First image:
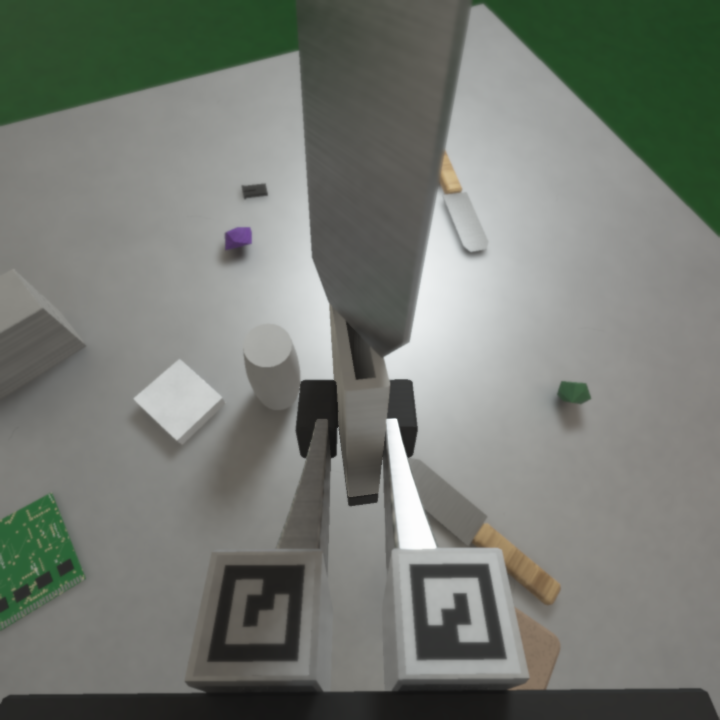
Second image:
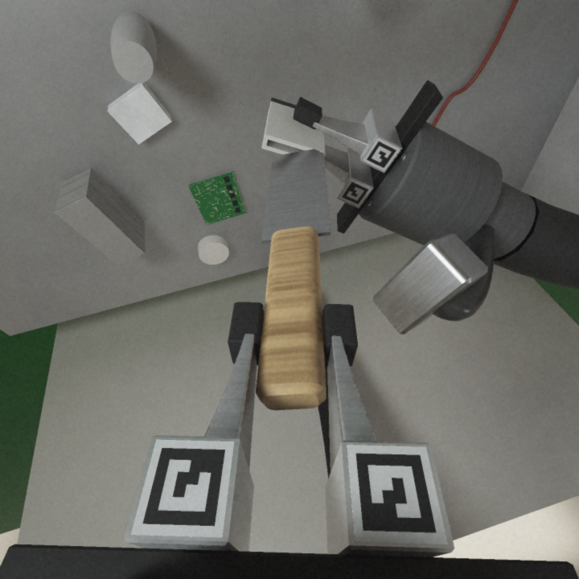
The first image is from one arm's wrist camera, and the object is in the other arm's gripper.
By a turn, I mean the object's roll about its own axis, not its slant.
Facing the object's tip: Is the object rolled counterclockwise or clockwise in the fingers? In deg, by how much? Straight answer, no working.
Clockwise, 11.3 degrees
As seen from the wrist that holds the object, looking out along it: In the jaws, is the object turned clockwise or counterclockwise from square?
Counterclockwise
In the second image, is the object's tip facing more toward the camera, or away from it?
Away
